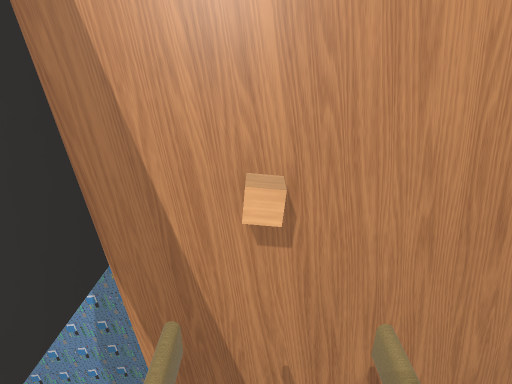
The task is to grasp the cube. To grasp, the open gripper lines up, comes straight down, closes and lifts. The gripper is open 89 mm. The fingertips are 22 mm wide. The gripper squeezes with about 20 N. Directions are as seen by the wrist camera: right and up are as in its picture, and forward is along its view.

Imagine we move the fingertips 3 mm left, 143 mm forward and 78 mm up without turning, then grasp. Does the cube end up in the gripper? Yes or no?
Yes

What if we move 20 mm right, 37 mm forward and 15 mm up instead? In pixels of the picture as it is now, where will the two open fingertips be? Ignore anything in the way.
[231, 284] and [384, 286]

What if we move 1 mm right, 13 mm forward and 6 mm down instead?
[189, 338] and [365, 340]
